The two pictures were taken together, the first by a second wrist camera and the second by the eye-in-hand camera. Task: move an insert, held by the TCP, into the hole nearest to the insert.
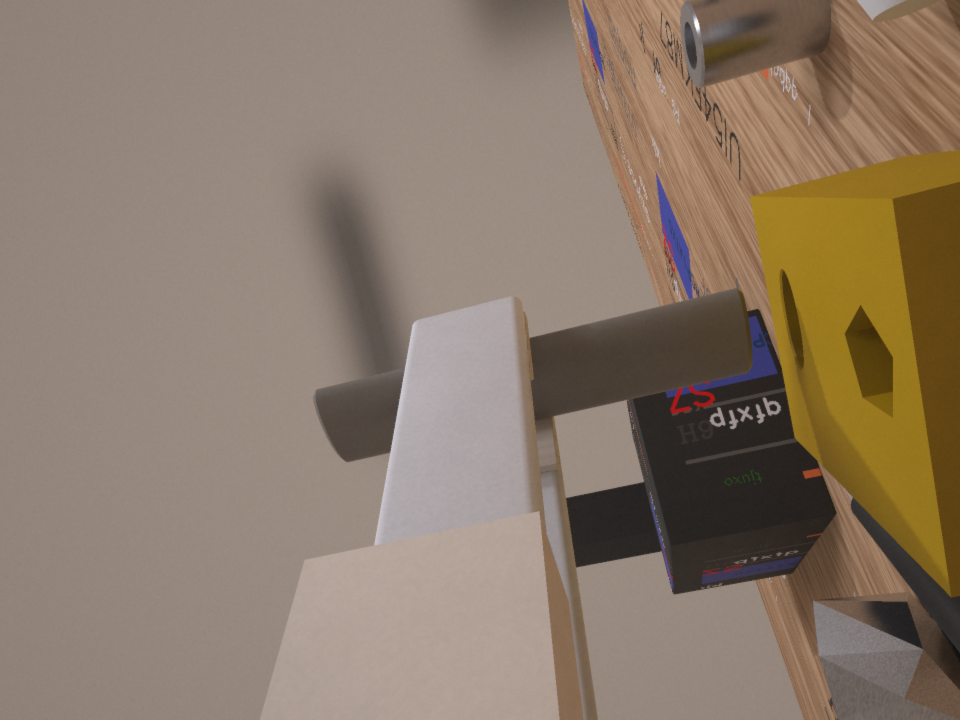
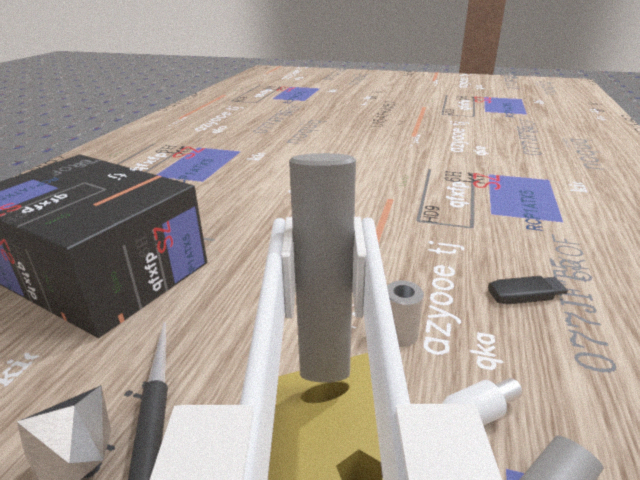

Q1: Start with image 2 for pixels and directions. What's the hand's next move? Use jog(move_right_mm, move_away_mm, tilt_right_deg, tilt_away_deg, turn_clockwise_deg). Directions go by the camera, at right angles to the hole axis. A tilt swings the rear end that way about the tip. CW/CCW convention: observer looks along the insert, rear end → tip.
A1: jog(0.0, -0.1, 0, 0, -19)
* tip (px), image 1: [746, 330]
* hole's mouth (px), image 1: [791, 320]
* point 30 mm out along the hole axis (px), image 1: [635, 356]
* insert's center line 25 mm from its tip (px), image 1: [618, 360]
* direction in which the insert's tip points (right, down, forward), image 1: [0.96, -0.23, -0.15]
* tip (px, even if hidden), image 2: [324, 375]
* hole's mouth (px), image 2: [325, 391]
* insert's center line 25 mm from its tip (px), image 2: [324, 325]
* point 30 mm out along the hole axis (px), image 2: [324, 333]
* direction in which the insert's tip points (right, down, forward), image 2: [0.01, 0.86, 0.51]
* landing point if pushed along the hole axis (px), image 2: [325, 391]
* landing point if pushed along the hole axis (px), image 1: [791, 320]
